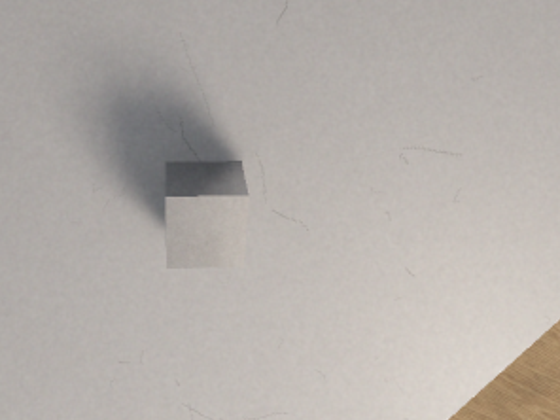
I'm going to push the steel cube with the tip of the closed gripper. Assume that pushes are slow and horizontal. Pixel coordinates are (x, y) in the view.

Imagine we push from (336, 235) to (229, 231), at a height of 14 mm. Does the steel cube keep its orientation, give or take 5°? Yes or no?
No
